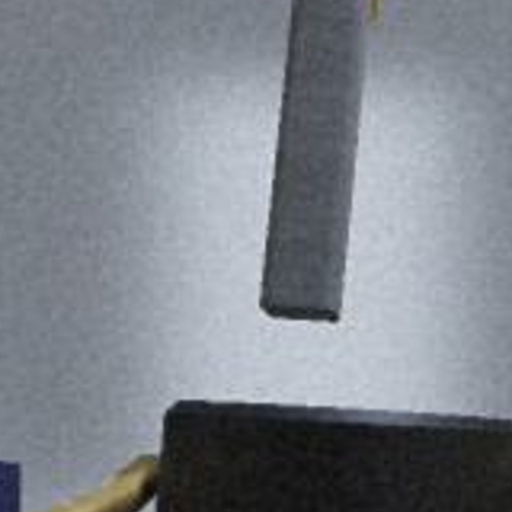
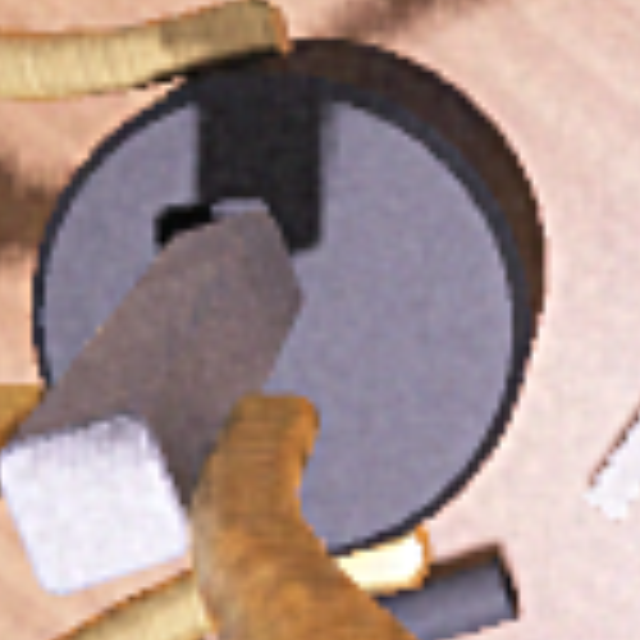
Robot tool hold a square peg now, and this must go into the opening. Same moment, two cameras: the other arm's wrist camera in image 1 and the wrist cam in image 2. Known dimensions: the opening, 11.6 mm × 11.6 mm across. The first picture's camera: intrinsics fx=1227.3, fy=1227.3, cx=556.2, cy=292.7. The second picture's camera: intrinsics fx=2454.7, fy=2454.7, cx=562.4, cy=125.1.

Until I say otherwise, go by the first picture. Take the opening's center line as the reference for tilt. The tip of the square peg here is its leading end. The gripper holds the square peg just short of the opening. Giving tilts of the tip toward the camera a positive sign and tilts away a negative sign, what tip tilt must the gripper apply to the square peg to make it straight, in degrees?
-2.7°
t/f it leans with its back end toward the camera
false
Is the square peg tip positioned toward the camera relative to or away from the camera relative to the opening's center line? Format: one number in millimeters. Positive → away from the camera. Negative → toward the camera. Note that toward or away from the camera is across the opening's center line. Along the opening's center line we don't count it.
+4.7
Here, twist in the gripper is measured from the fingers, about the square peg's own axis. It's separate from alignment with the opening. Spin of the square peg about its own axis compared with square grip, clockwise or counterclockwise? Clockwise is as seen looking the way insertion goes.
counterclockwise
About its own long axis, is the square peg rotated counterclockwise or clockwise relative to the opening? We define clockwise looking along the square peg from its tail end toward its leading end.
counterclockwise
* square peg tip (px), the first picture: (300, 315)
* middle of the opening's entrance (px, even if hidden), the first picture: (289, 407)
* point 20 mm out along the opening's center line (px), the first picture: (300, 271)
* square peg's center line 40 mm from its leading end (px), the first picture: (326, 63)
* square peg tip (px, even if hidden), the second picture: (235, 274)
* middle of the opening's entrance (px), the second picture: (219, 260)
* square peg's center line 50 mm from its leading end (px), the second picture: (146, 416)
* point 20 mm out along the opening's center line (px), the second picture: (178, 306)
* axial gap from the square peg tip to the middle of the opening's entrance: 13.9 mm
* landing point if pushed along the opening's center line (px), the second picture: (261, 244)
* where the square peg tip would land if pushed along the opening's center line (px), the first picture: (292, 407)
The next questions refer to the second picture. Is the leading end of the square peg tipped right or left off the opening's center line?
left
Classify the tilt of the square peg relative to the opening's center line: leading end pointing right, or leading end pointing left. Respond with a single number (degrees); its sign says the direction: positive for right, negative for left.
-3.0
